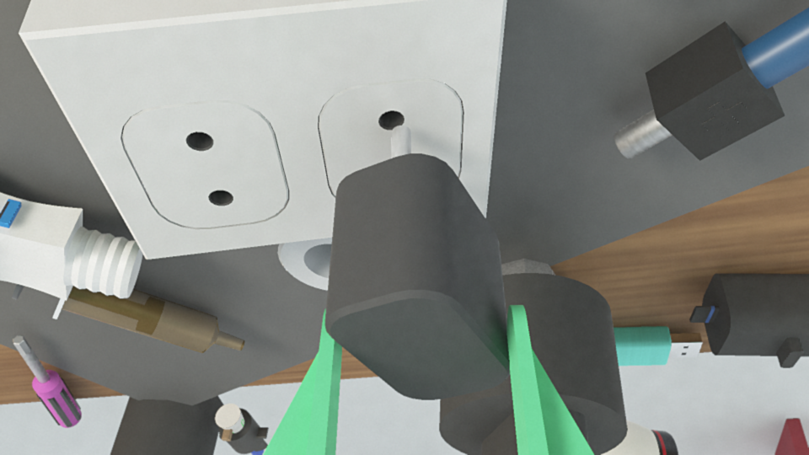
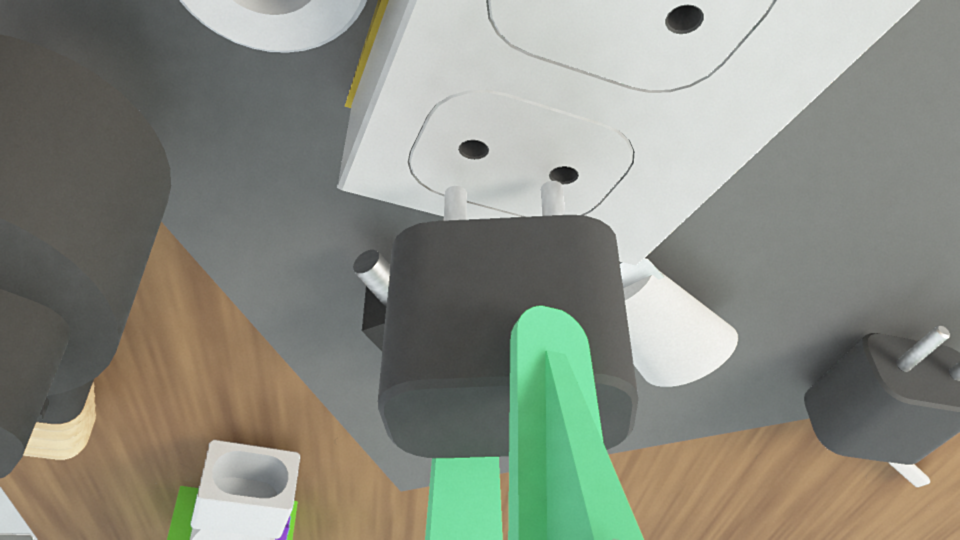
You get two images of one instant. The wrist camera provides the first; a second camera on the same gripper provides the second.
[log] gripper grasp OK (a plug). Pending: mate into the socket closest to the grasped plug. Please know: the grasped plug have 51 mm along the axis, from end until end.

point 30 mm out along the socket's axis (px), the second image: [515, 297]
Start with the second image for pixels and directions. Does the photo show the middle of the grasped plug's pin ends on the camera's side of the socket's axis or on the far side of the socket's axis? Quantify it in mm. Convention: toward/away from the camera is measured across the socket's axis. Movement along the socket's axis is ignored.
5.3 mm to the far side
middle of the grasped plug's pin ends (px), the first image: [420, 157]
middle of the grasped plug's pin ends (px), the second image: [503, 189]
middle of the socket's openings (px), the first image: [393, 150]
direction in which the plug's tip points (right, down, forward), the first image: [0.00, -0.78, 0.62]
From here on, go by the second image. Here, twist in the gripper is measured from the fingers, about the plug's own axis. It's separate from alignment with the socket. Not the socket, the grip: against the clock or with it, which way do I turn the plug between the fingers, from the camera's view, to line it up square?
with
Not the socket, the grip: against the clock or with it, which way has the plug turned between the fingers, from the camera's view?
against
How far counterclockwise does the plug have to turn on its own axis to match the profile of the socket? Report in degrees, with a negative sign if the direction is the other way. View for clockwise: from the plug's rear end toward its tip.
-25
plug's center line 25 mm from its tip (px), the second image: [505, 290]
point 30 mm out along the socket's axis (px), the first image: [410, 252]
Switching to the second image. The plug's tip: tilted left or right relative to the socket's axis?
left
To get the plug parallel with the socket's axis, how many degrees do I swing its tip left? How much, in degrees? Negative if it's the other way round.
-3
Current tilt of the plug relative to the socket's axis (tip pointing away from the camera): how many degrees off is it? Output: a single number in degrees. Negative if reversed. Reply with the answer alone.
7
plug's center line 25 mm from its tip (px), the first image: [421, 242]
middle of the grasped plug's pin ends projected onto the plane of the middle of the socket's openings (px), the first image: [418, 150]
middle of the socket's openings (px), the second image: [519, 162]
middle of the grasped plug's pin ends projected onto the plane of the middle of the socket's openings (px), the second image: [504, 179]
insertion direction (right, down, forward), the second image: [0.04, -0.85, 0.52]
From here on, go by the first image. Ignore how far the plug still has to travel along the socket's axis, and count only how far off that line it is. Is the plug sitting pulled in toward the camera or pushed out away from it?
Pushed out away from the camera, 1.4 mm.
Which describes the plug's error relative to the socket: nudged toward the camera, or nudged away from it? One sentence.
It's nudged away from the camera.
